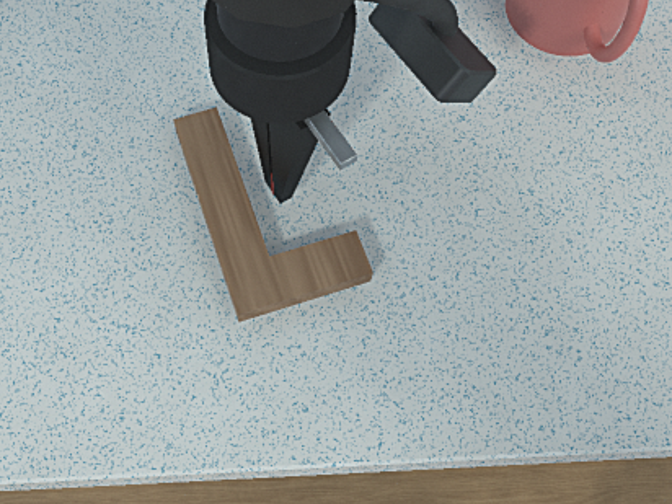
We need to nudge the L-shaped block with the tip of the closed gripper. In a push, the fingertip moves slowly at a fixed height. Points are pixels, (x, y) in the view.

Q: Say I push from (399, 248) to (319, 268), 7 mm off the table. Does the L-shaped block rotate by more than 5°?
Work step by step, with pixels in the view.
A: In the view, it goes mostly left.
The center of mass is at (253, 227).
The push's line passes below the center of mass.
Pushing left, below the center of mass, turns it clockwise.
Answer: Yes.
